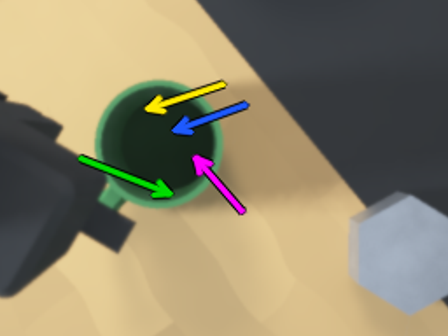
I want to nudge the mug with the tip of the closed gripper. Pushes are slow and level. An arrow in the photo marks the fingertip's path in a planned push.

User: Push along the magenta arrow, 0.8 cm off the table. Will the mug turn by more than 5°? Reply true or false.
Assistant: true
